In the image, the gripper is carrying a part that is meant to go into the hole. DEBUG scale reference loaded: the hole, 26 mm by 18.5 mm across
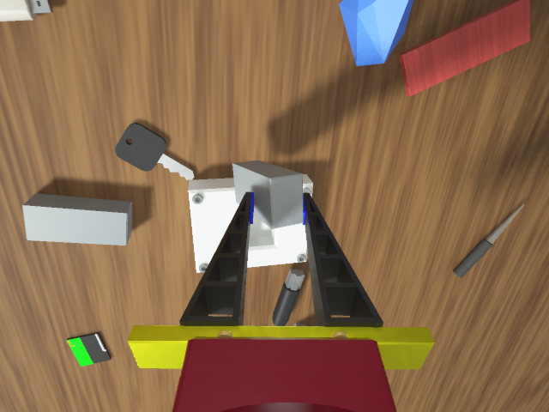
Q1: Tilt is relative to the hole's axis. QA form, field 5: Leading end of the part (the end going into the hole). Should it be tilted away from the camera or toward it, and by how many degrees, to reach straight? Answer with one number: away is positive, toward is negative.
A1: -8°

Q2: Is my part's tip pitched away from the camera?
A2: Yes.

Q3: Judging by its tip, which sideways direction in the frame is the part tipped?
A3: Left

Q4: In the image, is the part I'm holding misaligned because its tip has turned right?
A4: No

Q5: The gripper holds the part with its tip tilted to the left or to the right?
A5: The tip is tilted to the left.

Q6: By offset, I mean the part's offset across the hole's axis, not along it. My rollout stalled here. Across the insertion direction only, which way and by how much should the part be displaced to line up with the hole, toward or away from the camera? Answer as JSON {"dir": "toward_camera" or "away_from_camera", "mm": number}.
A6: {"dir": "away_from_camera", "mm": 44}
